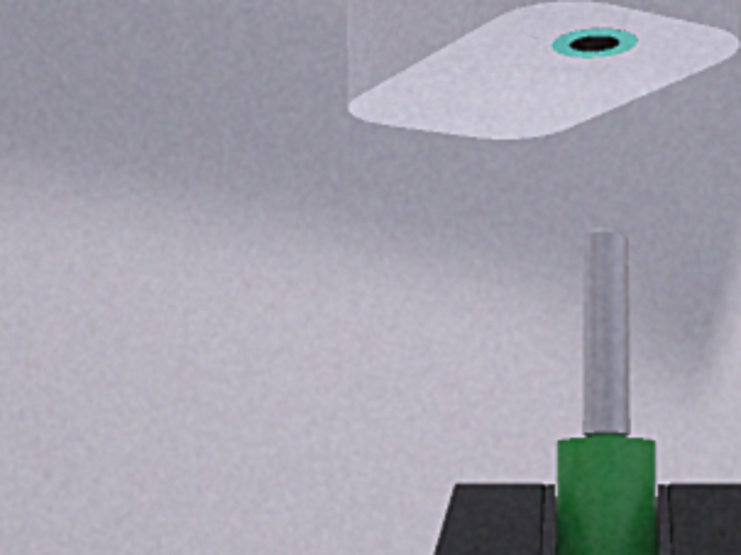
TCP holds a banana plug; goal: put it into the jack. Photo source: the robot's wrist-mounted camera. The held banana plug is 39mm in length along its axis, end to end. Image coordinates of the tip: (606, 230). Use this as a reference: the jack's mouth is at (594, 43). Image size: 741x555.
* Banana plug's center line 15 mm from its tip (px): (606, 404)
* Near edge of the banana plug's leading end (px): (606, 226)
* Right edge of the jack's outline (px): (620, 41)
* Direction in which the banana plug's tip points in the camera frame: [0.00, -0.95, 0.32]
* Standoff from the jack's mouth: 16 mm
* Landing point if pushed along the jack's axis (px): (595, 56)

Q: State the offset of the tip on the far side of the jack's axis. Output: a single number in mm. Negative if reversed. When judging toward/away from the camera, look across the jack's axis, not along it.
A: +3

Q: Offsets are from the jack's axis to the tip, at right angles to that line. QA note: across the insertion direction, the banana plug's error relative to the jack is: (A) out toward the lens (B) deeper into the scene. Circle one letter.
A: B

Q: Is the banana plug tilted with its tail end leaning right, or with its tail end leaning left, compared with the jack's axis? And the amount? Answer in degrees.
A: Left, 4°

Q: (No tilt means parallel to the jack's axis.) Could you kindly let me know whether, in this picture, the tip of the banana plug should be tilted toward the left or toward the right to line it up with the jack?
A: The tip should be tilted toward the left.
